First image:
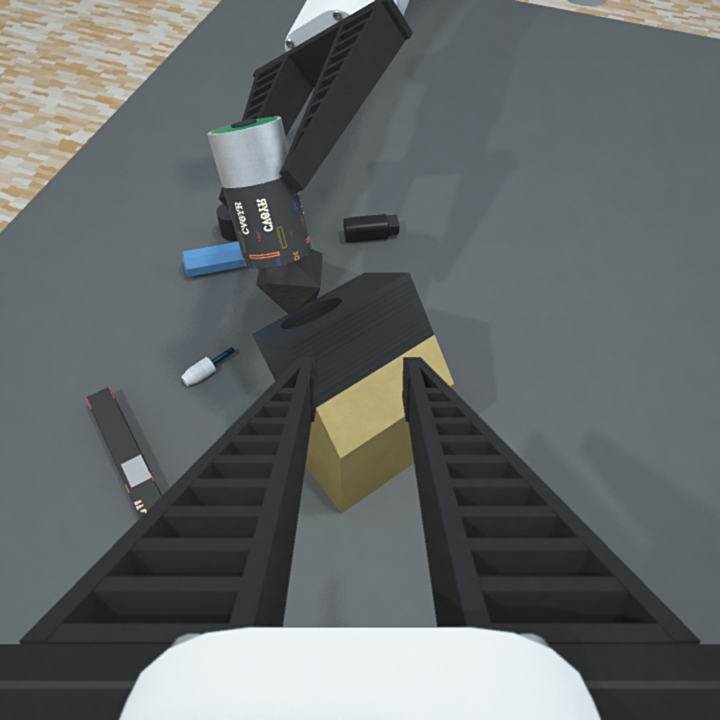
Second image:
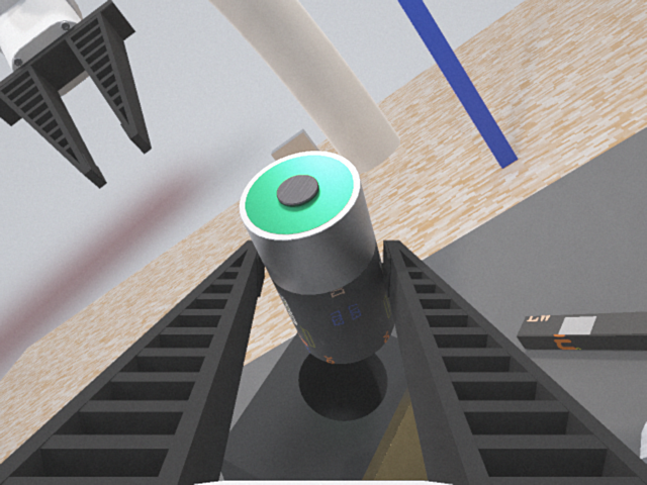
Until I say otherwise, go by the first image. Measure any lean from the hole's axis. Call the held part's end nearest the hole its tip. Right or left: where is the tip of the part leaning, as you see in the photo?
left
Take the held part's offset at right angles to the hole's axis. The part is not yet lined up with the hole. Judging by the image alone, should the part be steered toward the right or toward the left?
Toward the right
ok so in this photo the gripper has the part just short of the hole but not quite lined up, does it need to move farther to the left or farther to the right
farther to the right
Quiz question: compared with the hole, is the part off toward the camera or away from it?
Toward it
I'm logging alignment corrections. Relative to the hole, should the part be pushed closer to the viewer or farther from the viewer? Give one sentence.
It should be pushed farther from the viewer.
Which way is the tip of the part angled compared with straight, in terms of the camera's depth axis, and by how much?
Away from the camera, 9°
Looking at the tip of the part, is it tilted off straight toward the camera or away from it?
Away
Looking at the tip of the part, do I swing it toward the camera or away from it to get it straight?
Toward
